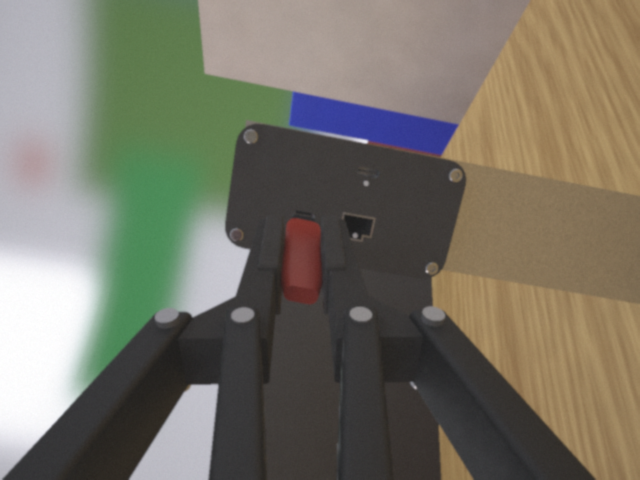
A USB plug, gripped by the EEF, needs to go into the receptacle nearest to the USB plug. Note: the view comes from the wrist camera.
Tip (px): (303, 219)
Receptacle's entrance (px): (303, 215)
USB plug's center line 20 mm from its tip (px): (302, 245)
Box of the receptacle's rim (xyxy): [292, 210, 314, 220]
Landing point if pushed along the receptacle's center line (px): (303, 210)
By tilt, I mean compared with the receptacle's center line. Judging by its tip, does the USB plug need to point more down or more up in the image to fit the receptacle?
down
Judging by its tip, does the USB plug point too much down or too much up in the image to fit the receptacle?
up
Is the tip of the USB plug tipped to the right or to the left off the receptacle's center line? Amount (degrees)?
0.7 degrees right
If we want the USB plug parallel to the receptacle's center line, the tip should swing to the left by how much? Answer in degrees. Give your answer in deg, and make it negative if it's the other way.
0.7
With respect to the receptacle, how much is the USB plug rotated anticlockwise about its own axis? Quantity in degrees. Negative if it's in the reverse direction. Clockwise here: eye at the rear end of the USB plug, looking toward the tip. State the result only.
-2.9
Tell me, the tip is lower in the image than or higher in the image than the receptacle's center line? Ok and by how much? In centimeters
0.22 cm higher
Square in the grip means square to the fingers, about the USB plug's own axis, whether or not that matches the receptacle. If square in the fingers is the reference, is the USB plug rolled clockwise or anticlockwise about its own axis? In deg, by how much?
12.6 degrees clockwise
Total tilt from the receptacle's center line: 14.7 degrees
